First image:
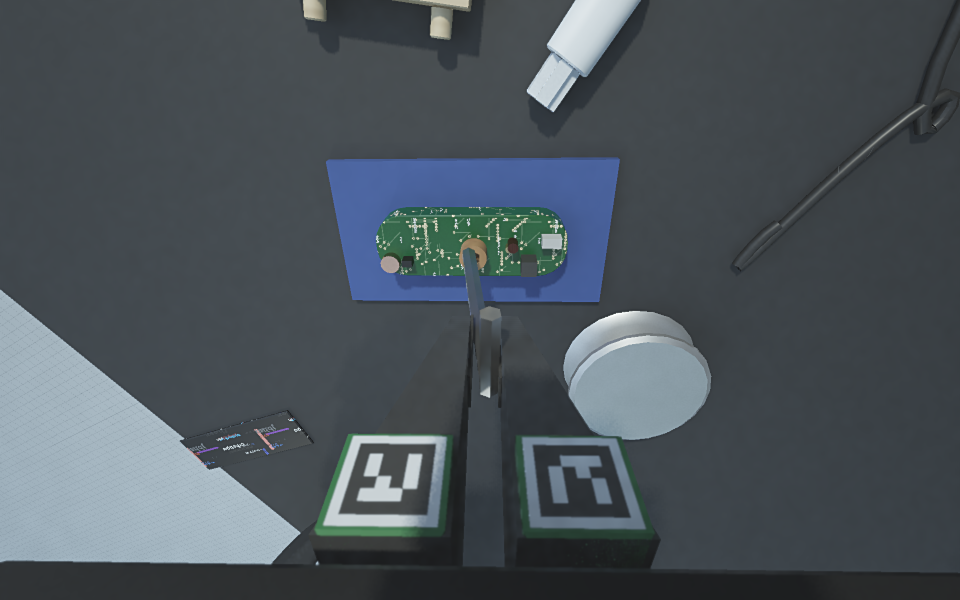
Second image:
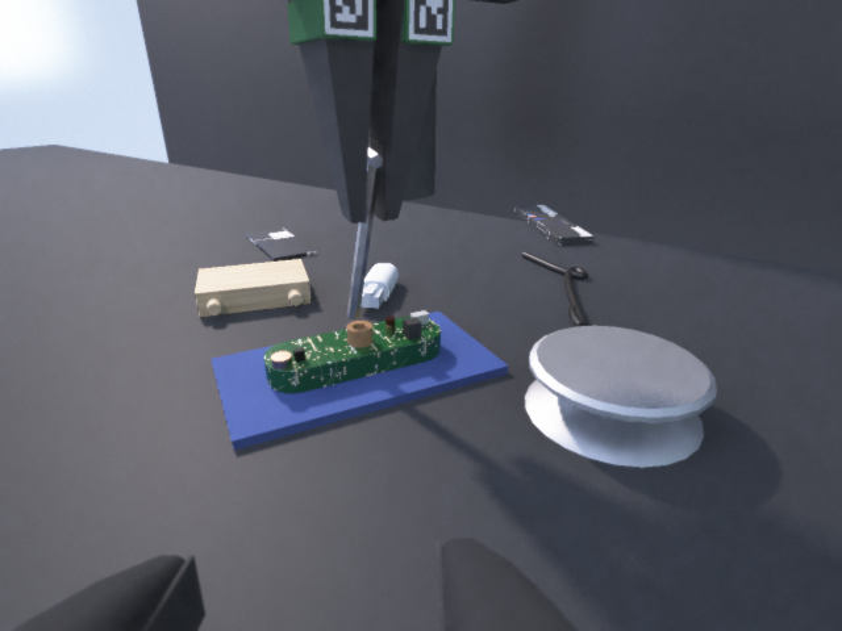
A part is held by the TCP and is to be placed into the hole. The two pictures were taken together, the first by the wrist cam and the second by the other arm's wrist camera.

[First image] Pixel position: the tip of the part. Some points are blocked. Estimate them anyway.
[468, 253]
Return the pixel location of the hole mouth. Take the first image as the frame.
[472, 258]
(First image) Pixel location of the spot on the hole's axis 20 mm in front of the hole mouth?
[469, 282]
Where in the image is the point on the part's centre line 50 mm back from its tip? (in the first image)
[481, 338]
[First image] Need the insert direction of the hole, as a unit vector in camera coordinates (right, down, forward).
[0.04, -0.51, 0.86]
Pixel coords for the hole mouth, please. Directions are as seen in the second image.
[359, 326]
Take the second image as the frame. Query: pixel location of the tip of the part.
[352, 317]
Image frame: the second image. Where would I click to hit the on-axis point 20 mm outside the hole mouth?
[357, 282]
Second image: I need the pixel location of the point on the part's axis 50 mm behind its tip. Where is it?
[368, 205]
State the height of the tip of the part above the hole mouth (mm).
2.9 mm
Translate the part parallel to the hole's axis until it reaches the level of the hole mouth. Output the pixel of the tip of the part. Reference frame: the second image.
[353, 323]
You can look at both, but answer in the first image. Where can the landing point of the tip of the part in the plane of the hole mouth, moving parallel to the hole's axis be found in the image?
[468, 250]
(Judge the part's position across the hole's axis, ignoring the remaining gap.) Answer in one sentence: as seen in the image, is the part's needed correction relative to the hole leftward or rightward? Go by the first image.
Its needed correction is rightward.
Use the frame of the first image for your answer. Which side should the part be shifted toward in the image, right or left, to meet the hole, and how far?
Right, 2.0 mm
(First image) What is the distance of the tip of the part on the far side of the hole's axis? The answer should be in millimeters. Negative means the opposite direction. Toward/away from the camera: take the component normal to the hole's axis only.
-3.4
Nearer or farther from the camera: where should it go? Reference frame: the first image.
farther
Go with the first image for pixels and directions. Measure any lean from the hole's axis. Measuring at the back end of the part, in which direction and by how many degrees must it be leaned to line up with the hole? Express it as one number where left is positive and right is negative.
+9.0°
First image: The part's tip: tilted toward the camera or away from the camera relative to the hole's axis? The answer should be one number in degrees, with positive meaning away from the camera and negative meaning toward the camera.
-5.2
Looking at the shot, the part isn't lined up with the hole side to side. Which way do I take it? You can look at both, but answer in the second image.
Right
